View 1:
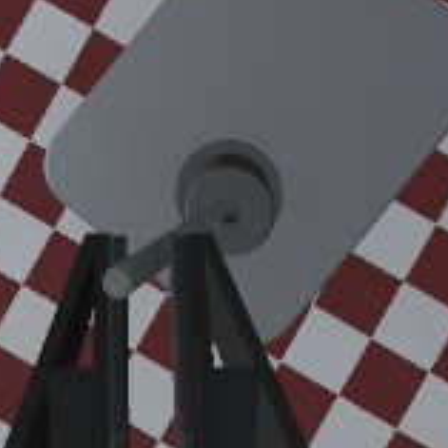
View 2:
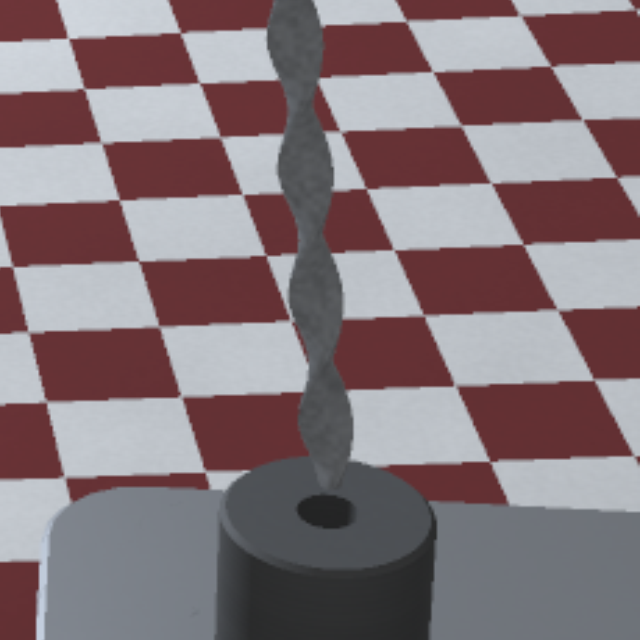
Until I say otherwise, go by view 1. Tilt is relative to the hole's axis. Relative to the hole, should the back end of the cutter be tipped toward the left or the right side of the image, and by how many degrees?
Toward the right side, 12 degrees
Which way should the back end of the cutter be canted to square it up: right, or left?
It should be canted right.
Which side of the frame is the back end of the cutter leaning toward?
Left
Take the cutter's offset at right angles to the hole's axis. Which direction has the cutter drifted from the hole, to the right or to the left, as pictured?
It has drifted to the left.
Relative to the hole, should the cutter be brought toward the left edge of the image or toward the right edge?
It should be brought toward the right edge.
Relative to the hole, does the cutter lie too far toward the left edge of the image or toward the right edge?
It lies too far toward the left edge.
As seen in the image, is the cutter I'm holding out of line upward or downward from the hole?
upward
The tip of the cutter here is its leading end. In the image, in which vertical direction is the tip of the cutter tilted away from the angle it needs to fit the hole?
Down
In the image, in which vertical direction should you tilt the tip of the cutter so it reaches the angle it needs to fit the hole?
Up
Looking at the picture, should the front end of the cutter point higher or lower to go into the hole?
higher
